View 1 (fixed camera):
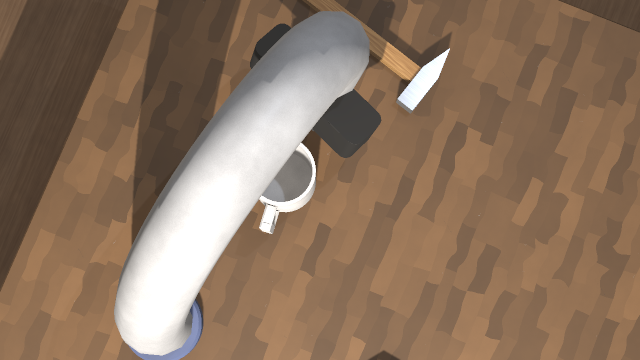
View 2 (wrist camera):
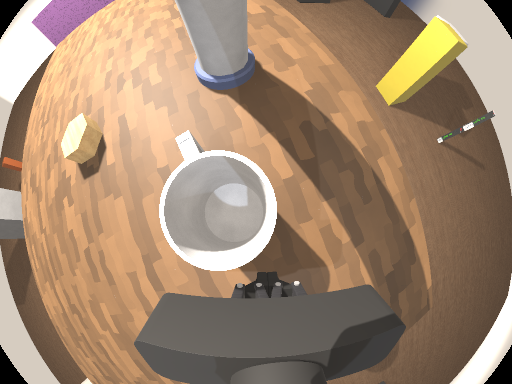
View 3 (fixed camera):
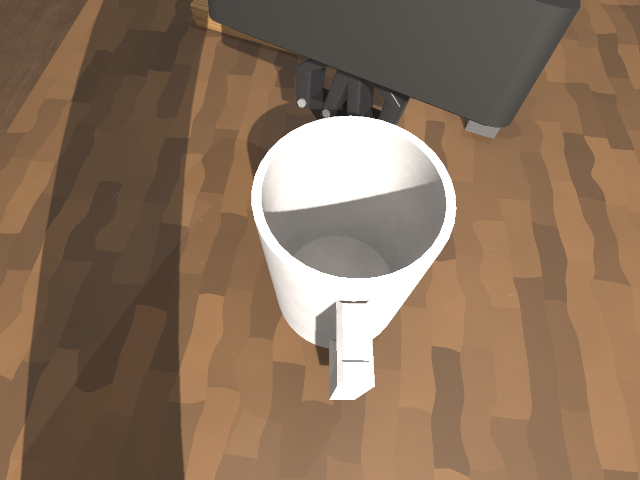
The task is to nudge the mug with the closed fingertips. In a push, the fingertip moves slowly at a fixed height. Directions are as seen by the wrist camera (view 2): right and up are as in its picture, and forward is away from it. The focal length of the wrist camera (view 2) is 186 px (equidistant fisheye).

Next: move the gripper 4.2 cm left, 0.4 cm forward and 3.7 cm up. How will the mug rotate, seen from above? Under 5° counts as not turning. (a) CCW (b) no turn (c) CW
c

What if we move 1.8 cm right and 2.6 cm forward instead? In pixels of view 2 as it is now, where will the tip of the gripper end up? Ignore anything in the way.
(282, 267)

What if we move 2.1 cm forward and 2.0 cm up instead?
(265, 252)

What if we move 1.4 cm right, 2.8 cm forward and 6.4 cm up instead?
(279, 207)
